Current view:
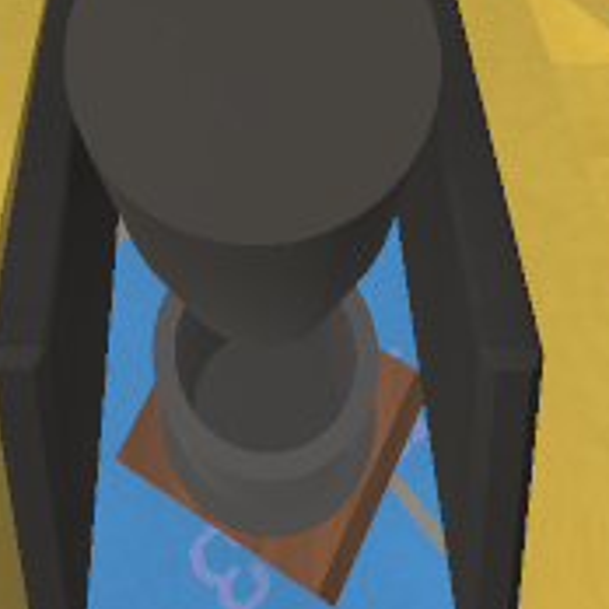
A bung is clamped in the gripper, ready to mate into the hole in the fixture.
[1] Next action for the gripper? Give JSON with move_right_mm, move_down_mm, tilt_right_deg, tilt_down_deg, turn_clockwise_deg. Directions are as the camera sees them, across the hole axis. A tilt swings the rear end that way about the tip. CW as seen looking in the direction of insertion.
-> {"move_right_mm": 0.1, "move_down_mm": -0.1, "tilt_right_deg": 0, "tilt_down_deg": 0, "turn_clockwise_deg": 0}
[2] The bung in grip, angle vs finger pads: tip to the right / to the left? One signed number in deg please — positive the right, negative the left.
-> 0
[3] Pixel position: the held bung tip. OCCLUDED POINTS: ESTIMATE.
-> (260, 252)
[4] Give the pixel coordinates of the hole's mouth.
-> (264, 351)
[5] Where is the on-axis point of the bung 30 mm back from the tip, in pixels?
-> (252, 100)
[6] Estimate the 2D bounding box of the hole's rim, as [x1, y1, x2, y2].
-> [175, 256, 356, 452]
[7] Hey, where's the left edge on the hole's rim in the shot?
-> (174, 352)
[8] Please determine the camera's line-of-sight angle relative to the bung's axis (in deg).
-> 12°
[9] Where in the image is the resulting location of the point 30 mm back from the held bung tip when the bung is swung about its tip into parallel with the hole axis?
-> (254, 100)
